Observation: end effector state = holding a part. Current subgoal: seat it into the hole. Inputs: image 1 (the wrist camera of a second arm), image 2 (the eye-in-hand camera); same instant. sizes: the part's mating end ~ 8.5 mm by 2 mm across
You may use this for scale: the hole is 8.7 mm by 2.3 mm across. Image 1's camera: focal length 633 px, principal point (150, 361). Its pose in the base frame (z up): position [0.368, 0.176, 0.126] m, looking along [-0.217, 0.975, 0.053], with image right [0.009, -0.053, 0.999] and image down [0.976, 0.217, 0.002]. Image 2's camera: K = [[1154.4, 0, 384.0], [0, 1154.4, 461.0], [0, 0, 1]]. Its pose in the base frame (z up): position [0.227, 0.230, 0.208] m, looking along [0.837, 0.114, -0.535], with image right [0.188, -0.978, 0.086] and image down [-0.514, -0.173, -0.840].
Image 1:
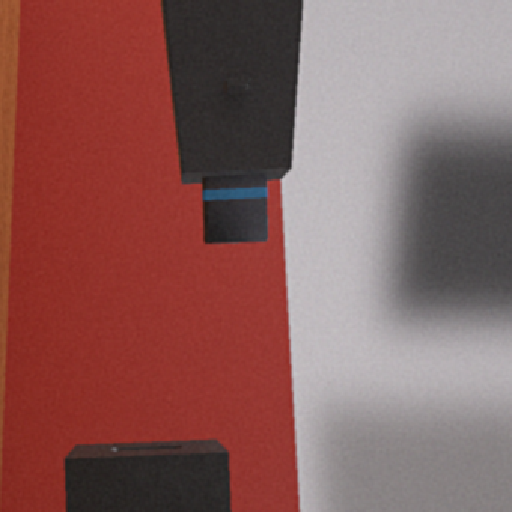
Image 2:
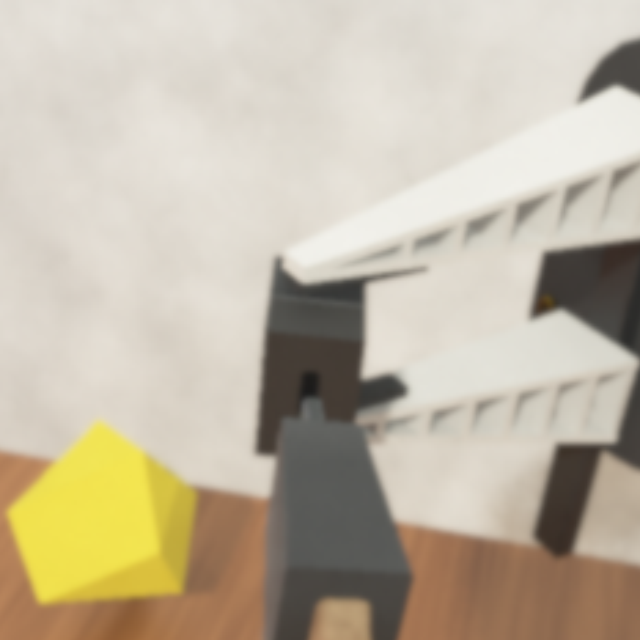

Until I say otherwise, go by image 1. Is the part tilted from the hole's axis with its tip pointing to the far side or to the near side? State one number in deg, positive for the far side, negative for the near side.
6
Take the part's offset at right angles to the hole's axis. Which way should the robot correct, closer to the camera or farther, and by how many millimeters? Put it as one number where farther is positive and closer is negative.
-1 mm
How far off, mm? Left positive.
-13 mm
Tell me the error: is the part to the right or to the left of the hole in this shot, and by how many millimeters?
To the right, 13 millimeters
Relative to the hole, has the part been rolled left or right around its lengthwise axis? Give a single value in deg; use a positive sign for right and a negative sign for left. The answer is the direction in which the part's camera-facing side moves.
-3
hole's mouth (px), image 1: (146, 448)
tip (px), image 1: (235, 243)
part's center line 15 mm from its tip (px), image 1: (232, 126)
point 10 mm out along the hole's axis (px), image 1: (143, 372)
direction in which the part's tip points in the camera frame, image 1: [0.04, 0.99, 0.10]
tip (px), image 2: (307, 428)
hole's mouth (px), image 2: (308, 400)
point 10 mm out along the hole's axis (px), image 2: (305, 441)
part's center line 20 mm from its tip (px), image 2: (321, 544)
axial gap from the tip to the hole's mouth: 27 mm
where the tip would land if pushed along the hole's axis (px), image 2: (315, 316)
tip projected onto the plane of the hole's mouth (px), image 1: (243, 443)
